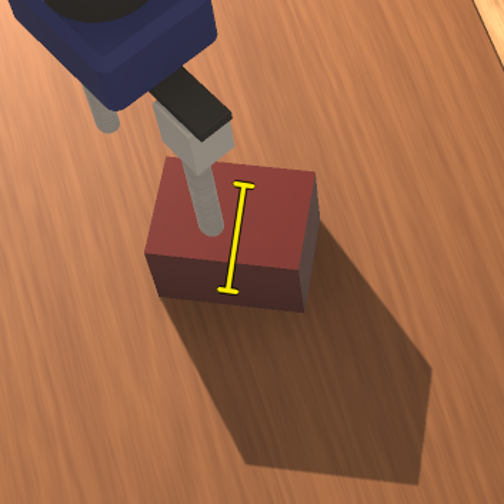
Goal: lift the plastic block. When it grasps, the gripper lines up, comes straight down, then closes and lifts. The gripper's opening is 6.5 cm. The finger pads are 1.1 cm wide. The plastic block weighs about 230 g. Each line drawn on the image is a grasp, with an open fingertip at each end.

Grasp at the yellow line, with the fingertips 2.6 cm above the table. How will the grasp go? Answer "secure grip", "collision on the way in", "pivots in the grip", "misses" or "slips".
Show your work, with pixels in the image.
Open fingertips: [227, 290] and [244, 185]
Way in: clear.
The fingers overlap it by 2.6 cm from their tips.
Width at the pads: 5.8 cm
Once gripped, the pads press on it head-on.
Weight: about 230 g
Center of mass: [235, 235], 0.1 cm horizontally from the middle of where it's gripped
The pads can hold that.
Answer: secure grip
